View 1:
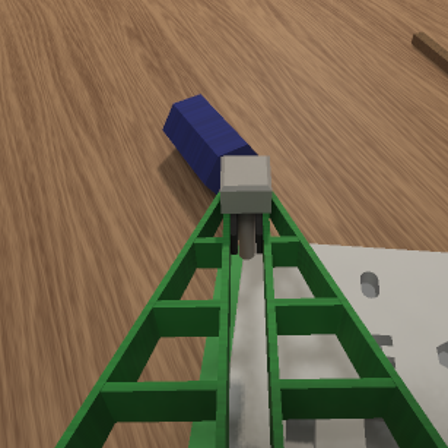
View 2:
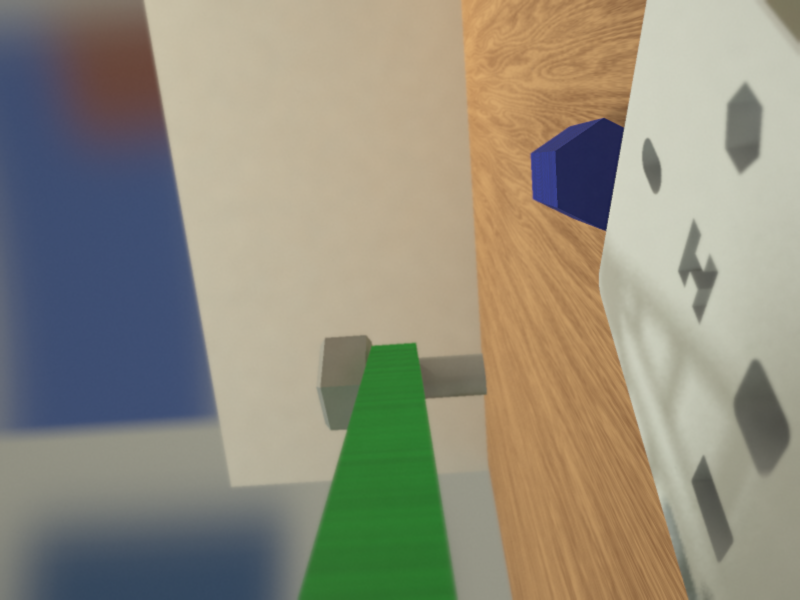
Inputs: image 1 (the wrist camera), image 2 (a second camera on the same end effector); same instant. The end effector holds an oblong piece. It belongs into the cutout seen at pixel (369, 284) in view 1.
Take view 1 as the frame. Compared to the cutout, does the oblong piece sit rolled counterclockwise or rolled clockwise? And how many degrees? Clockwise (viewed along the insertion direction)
counterclockwise, 6°

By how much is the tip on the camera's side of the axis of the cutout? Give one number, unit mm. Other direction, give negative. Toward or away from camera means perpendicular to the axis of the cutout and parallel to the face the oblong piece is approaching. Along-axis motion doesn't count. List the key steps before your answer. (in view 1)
View 1: tip at (246, 247), cutout at (369, 284)
View 2: tip at (484, 373), cutout at (651, 165)
Let g be the gap along the axis, d the offset away from view 1's camera, and s the offset to the right in view 1
s ≈ -39.2 mm
In view 1 it looks -0.5 mm out along the axis: 0.58 g + 0.8 d + 0.16 s = -0.5
In view 2 it looks 31.0 mm out along the axis: 0.95 g + 0.21 d - 0.21 s = 31.0
Solving: g = 26.6 mm, d = -12.1 mm
Answer: 12.1

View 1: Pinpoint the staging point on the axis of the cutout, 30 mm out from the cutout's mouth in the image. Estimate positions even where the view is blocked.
(385, 226)

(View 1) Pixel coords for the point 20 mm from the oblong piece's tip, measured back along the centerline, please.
(246, 200)

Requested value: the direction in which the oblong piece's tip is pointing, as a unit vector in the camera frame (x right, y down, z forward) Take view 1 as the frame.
[0.01, 0.74, 0.67]

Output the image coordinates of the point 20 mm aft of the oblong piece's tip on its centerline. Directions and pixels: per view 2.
(380, 380)

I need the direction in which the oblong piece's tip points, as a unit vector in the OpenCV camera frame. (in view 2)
[1.00, -0.07, -0.05]

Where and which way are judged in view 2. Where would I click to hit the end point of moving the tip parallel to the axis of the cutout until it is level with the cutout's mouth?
(625, 363)

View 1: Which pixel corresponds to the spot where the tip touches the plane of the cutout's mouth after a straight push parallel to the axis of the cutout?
(248, 297)
